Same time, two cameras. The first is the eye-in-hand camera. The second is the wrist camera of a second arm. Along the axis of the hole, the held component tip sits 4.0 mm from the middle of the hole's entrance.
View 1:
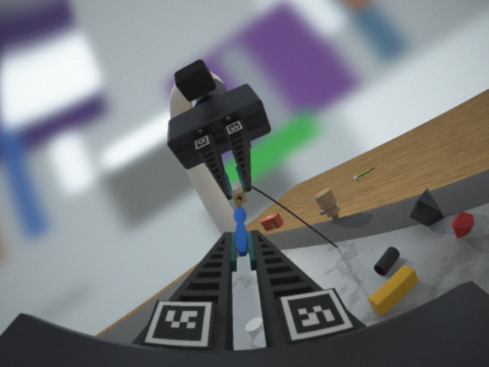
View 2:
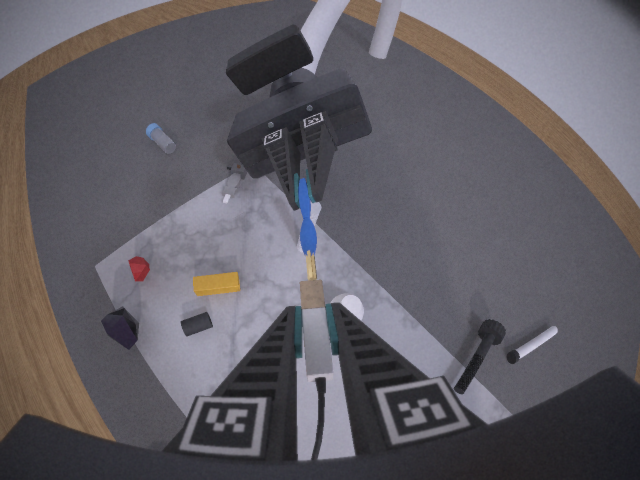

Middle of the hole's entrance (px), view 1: (239, 198)
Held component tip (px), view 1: (238, 201)
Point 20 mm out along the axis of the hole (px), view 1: (240, 207)
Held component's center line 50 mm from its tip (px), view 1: (240, 229)
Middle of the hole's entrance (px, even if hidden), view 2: (311, 286)
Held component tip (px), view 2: (312, 279)
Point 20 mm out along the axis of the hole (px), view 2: (308, 252)
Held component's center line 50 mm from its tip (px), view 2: (305, 207)
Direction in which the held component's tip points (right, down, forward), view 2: [0.10, 0.74, -0.67]
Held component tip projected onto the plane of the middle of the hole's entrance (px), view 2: (313, 286)
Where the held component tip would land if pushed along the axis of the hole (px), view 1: (238, 200)

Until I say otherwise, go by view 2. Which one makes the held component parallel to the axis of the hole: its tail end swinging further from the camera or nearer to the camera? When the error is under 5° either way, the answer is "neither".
neither

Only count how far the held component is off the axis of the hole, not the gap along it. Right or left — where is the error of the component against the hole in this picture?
Right

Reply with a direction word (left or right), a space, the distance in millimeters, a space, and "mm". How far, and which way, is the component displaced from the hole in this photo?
right 0.9 mm

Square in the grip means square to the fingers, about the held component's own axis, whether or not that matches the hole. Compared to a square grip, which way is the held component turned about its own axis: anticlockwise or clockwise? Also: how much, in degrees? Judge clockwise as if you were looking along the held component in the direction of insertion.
Unclear from this view: somewhere between 3.0° clockwise and 44.0° anticlockwise. I'd look again from closer, or from another side.

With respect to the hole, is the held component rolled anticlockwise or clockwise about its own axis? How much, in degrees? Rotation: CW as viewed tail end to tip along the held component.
Can't tell exactly from this view: somewhere between 49.0° clockwise and 1.0° clockwise. I'd look again from closer, or from another side.

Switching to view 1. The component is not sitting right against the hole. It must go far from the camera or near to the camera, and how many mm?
Near to the camera, by 1.1 mm.
